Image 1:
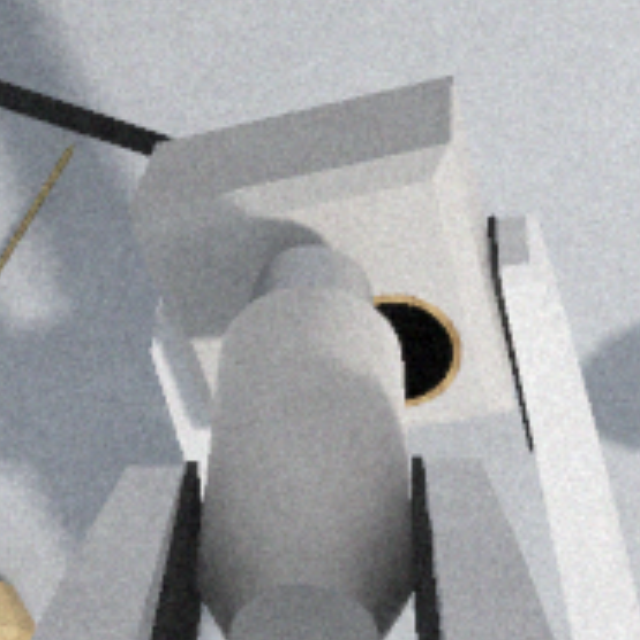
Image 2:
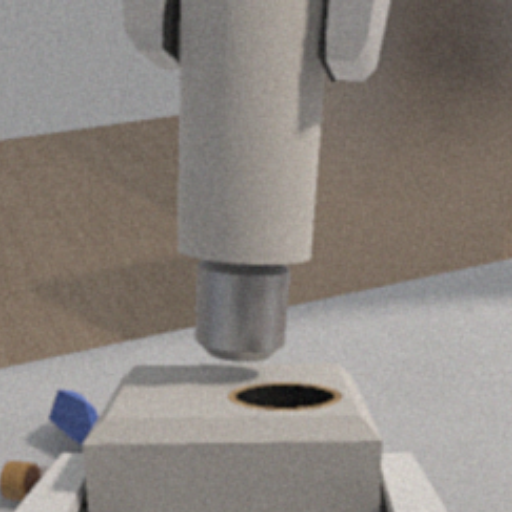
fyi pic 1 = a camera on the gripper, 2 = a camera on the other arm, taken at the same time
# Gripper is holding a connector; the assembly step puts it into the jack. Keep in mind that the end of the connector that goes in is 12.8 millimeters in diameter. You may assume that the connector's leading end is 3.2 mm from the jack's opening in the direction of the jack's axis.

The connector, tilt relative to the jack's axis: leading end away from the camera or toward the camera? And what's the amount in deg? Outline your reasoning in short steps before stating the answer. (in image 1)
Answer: If it were straight, the connector would be seen about 30° from end-on
It's seen about 32° from end-on
Its back end leans 32 - 30 = 2° away from the camera, so its leading end points toward the camera
So: toward, 2°

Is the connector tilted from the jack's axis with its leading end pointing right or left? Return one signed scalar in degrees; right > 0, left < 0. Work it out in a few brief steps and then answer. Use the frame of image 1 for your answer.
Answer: Leading end at x=312, y=288
50 mm back along its center line: x=304, y=622
If it were straight, that would be at x=256, y=606
The difference has a component of 49.1 px right
At about 12.68 px/mm, that's 49.1 / 12.68 = 3.9 mm
Its back end leans asin(3.9 / 50) = 4° that way, so its leading end points left
So: -4

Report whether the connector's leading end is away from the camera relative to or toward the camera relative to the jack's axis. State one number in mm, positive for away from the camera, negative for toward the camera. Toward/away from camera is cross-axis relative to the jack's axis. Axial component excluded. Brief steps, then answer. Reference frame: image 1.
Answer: Image 1: leading end at x=312, y=288, jack at x=394, y=352
Image 2: leading end at x=239, y=353, jack at x=285, y=395
Let g be the gap along the axis, d the offset away from image 1's camera, and s the offset to the right in image 1
s ≈ -9.8 mm
In image 1 it looks -6.1 mm out along the axis: 0.53 g + 0.84 d + 0.05 s = -6.1
In image 2 it looks 6.0 mm out along the axis: 0.97 g - 0.24 d - 0.08 s = 6.0
Solving: g = 3.2 mm, d = -8.7 mm
So: -8.7

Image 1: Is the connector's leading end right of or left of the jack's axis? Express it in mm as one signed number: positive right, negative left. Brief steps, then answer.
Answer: Leading end at x=312, y=288, jack at x=394, y=352
Gap along the axis ≈ 3.2 mm
Pushed straight in, it lands at x=315, y=274
Its miss has a component of 88.8 px left
Scale that way ≈ 9.07 px/mm
Offset = 88.8 / 9.07 = 9.8 mm
So: -9.8
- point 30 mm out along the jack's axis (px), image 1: x=381, y=520
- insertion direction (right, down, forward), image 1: [0.06, -0.64, 0.77]
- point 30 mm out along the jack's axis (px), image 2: x=285, y=149
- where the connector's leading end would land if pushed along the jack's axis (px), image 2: x=240, y=376

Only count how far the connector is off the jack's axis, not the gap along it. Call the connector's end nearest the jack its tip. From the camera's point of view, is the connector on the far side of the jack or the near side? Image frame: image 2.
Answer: The far side

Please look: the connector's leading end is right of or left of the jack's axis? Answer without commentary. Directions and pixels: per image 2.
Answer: left

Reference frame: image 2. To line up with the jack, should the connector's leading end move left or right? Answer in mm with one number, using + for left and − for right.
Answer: -6.2
